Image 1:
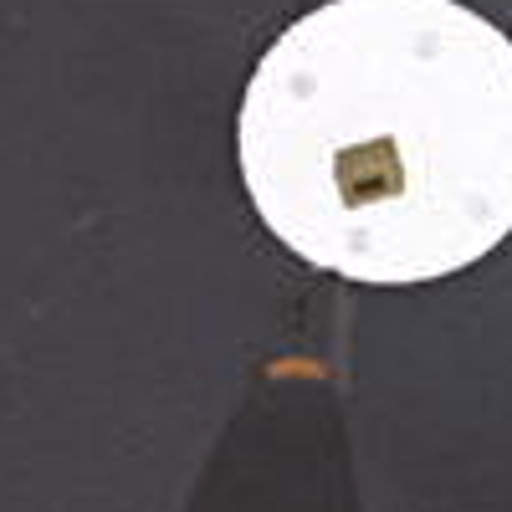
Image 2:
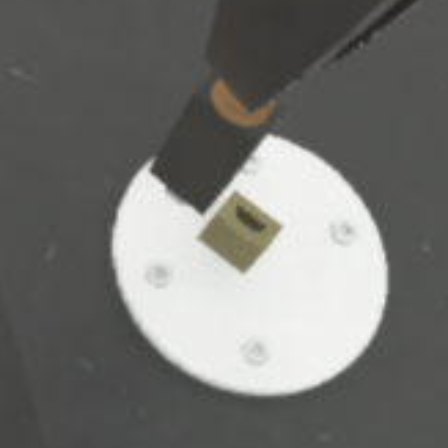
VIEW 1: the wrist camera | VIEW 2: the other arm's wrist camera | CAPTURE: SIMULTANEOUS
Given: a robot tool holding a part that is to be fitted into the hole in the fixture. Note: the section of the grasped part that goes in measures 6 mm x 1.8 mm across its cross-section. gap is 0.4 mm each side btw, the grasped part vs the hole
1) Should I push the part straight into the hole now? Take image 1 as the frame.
Not yet. Tilt the part's back end 2 degrees further from the camera, pivoting on its tip. Move the part 8.9 mm to the right and 13.7 mm nearer to the camera. Then guide it straight in.
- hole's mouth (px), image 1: (369,186)
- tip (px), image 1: (312,272)
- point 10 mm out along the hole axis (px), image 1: (368,208)
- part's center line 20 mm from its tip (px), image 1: (305,323)
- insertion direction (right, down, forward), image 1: [0.01, -0.42, 0.91]
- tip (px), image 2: (175,197)
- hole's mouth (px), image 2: (249,220)
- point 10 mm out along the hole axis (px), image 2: (265,202)
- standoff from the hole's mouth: 8.0 mm
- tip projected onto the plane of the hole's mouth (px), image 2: (166,211)
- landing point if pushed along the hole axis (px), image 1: (314,253)
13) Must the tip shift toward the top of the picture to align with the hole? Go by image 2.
no
